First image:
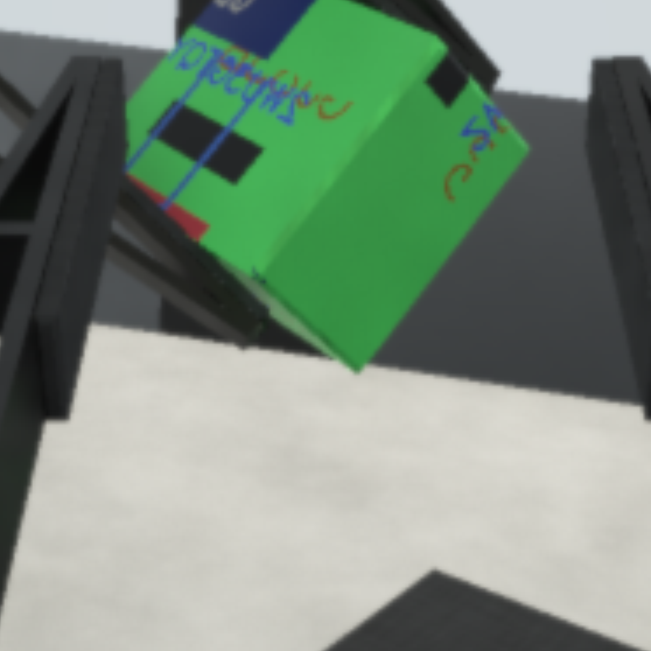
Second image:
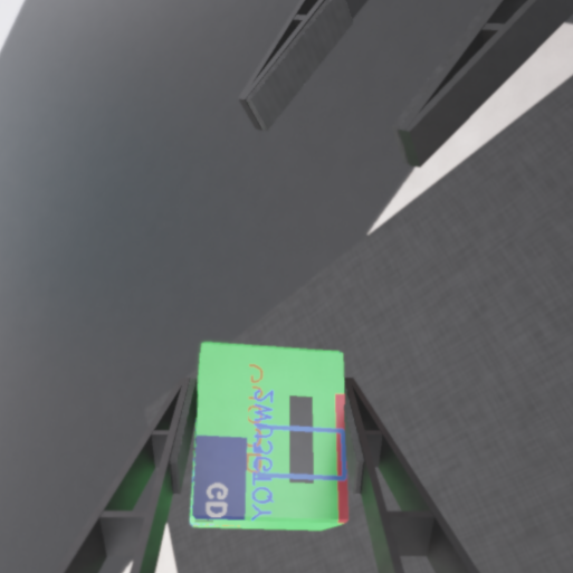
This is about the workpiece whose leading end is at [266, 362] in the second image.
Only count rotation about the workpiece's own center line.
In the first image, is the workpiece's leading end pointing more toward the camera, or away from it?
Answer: toward
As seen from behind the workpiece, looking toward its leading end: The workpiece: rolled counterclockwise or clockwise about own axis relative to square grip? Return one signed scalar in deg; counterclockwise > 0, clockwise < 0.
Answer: -9
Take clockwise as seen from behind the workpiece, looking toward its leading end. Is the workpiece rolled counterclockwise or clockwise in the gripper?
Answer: clockwise
